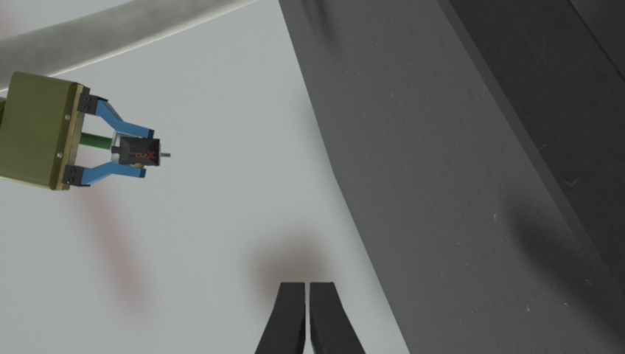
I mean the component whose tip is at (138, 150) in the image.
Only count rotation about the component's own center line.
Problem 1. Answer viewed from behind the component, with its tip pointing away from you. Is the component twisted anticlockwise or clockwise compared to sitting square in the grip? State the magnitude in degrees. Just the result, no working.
clockwise, 9 degrees
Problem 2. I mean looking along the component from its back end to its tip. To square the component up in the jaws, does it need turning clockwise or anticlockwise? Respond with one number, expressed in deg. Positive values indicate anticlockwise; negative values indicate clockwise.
9
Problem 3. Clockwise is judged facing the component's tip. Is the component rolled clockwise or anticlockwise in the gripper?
anticlockwise
